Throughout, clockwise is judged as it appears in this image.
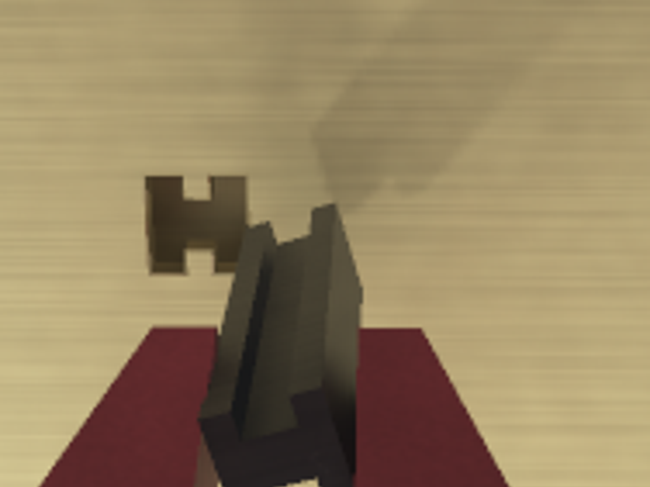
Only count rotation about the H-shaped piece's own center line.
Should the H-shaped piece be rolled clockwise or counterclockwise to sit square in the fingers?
clockwise
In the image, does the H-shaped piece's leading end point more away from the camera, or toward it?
away
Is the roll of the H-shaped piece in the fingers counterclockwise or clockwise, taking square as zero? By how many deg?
16 deg counterclockwise
